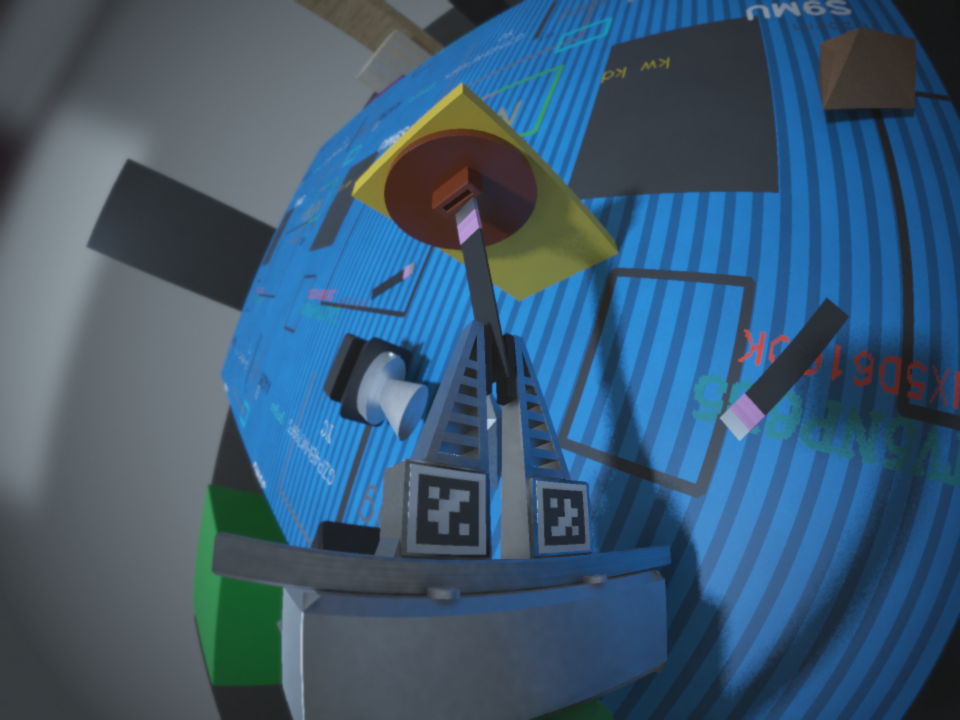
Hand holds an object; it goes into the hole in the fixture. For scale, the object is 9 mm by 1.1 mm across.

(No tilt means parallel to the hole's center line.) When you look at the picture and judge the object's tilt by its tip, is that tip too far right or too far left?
The tip is too far left.
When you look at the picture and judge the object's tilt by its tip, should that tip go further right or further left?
The tip should go further right.
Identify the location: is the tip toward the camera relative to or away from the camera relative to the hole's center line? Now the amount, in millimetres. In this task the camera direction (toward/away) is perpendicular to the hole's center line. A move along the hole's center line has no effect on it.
away, 1.3 mm
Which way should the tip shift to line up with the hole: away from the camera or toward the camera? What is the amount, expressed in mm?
toward, 1.3 mm
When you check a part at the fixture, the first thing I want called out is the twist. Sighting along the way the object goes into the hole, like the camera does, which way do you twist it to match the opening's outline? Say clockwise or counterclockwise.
clockwise
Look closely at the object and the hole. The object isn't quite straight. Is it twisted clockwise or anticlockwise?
anticlockwise
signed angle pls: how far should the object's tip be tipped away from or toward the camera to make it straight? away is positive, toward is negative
+14°
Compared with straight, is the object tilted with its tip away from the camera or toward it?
It's tilted with its tip toward the camera.
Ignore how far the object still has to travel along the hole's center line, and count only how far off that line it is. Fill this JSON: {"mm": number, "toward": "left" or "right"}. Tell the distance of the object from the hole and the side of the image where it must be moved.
{"mm": 2.3, "toward": "left"}
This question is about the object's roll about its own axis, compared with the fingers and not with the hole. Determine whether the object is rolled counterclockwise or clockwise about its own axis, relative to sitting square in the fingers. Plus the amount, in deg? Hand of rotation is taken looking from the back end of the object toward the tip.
clockwise, 1 degree
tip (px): (465, 206)
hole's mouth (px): (457, 201)
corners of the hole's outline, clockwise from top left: (442, 208), (467, 190), (472, 193), (447, 212)
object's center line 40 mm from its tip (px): (491, 345)
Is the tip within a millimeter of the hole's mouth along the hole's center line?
yes
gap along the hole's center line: 0.8 mm
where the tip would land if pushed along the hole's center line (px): (465, 204)
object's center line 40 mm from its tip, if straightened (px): (467, 331)
